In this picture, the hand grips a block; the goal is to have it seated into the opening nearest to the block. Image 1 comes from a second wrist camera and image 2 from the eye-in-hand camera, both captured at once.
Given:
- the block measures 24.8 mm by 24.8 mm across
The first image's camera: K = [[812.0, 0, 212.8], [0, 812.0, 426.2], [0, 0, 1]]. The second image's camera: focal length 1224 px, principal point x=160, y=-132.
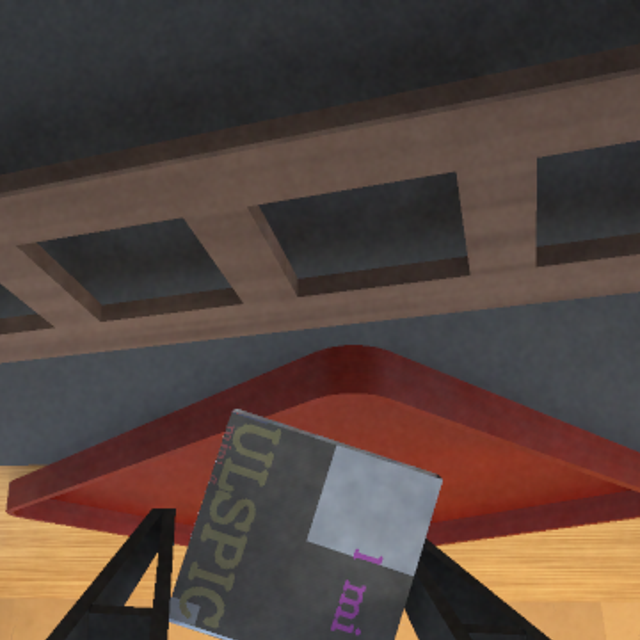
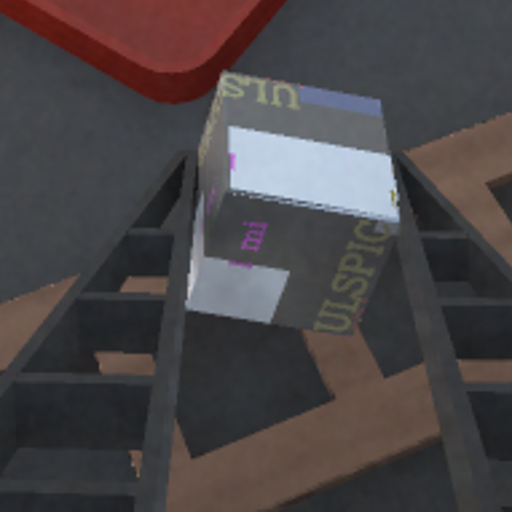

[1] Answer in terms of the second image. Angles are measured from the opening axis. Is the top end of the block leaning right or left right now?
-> Right

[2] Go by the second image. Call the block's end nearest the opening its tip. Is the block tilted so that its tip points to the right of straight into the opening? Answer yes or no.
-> no

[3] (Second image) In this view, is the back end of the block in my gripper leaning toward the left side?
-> No

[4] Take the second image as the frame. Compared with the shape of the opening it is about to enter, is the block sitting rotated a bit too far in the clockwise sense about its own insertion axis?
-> Yes

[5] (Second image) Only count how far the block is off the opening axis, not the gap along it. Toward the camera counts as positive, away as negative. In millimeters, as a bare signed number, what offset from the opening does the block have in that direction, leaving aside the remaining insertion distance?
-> -2.6

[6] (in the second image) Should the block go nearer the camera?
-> Yes

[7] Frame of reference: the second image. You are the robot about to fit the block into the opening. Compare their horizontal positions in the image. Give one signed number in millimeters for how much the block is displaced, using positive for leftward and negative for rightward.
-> -5.4 mm

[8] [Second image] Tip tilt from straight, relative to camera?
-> 13° toward the camera.

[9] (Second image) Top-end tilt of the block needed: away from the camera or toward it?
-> The top end needs tilting 13° toward the camera.
